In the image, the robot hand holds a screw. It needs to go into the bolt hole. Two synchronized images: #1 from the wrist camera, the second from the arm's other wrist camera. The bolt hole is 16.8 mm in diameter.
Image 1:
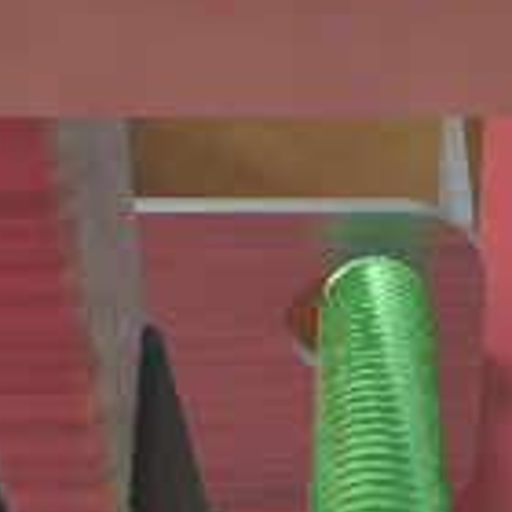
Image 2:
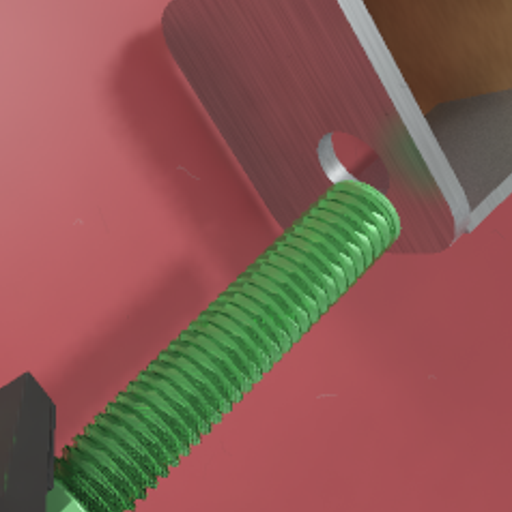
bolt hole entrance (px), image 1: [340, 326]
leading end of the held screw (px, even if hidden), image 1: [374, 307]
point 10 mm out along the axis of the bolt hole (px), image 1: [339, 360]
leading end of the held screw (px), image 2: [364, 211]
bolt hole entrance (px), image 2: [352, 167]
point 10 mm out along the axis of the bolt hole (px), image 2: [318, 198]
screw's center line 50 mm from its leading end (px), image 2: [184, 392]
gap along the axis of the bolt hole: 8.0 mm
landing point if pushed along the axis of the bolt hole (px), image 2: [392, 186]
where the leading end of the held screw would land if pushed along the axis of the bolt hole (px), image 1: [374, 280]

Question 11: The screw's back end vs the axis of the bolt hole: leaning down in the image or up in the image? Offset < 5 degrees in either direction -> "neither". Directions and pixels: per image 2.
neither

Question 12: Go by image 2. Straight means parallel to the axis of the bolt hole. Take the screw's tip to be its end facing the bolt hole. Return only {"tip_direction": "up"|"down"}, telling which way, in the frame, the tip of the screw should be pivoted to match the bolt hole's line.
{"tip_direction": "down"}

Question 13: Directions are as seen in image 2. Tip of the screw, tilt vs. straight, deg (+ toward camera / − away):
-3°

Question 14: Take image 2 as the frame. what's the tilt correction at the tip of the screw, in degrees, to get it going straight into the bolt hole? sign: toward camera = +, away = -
+3°

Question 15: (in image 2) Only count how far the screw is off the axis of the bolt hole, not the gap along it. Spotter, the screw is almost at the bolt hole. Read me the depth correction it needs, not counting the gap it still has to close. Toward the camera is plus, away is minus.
-4.5 mm

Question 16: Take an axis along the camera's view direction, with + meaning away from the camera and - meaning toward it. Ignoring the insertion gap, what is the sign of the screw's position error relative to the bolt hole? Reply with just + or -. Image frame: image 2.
-
